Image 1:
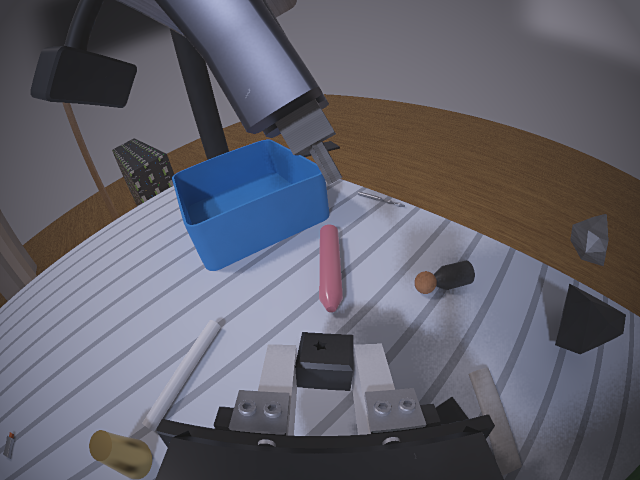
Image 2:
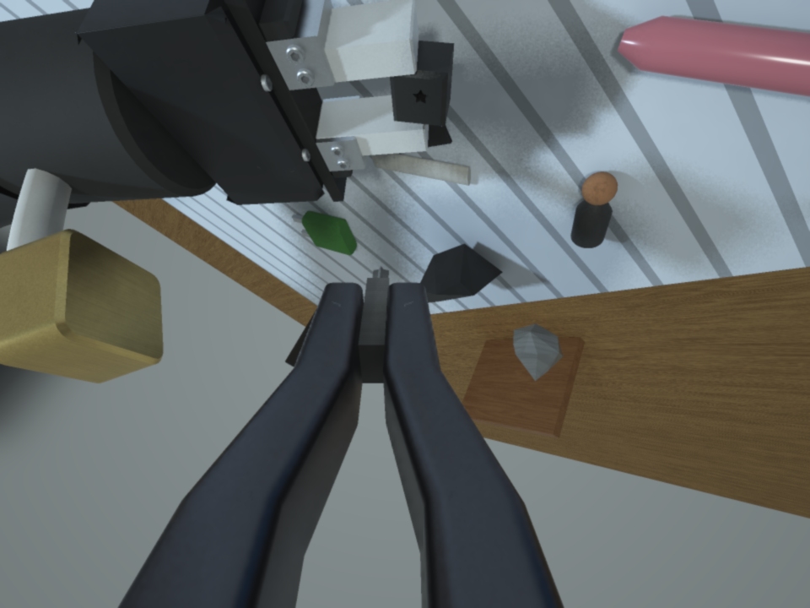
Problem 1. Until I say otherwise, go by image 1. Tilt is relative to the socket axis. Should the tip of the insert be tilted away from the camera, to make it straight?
Yes
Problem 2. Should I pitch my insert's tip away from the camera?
Yes.
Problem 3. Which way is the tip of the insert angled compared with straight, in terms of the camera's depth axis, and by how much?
Toward the camera, 15°
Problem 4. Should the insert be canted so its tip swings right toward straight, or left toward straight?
Left
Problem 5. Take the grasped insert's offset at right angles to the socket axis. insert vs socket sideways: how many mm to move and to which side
4.9 mm, left
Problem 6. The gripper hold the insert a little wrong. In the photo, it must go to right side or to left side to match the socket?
Left side
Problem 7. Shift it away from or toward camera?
Away
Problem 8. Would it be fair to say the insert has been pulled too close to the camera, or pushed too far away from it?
pulled
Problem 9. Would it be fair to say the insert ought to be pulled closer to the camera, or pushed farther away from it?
pushed
